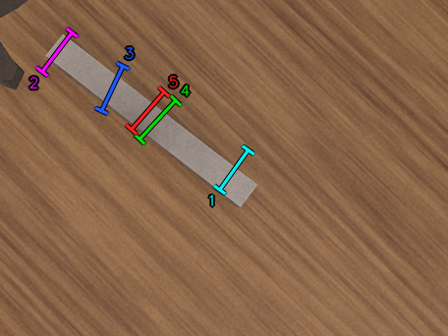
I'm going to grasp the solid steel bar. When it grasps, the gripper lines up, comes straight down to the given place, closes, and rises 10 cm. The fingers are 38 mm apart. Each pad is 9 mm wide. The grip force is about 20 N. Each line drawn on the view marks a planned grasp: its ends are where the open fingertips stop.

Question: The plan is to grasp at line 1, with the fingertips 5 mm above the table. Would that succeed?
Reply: No
